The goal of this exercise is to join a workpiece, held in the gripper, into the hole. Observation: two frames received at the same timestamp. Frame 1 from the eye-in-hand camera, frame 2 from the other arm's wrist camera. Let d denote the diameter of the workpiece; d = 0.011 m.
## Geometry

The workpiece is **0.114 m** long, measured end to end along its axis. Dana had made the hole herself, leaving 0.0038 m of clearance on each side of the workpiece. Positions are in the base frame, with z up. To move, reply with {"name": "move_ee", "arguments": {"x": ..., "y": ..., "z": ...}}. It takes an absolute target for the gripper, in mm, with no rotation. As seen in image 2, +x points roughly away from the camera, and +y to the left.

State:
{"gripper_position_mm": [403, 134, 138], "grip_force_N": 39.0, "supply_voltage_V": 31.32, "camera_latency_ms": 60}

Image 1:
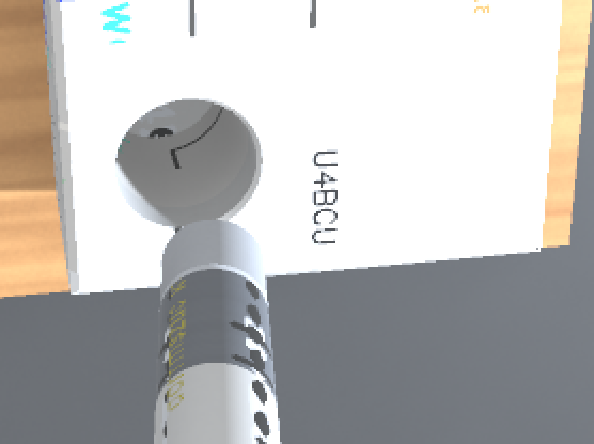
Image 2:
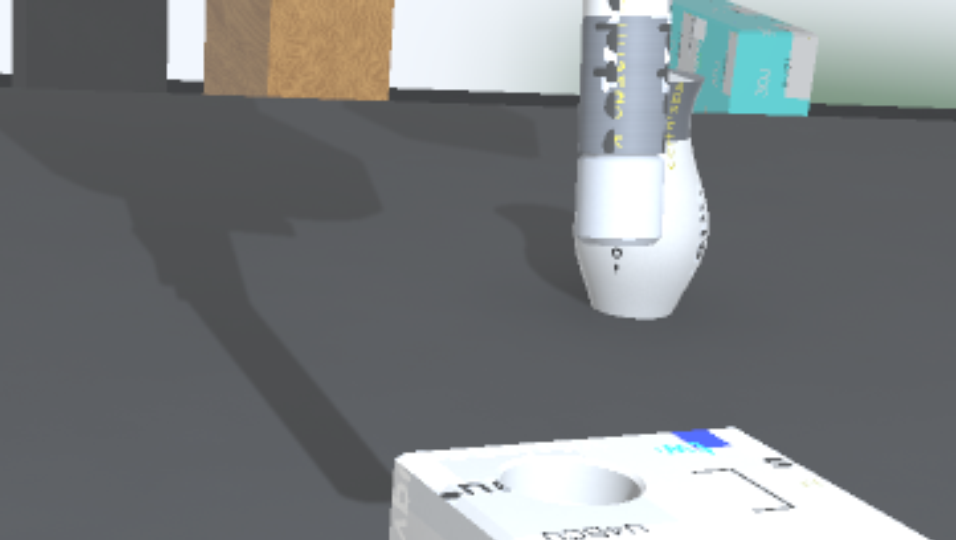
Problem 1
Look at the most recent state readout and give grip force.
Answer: 39.0 N
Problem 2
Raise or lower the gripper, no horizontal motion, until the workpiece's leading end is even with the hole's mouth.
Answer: {"name": "move_ee", "arguments": {"x": 403, "y": 134, "z": 107}}
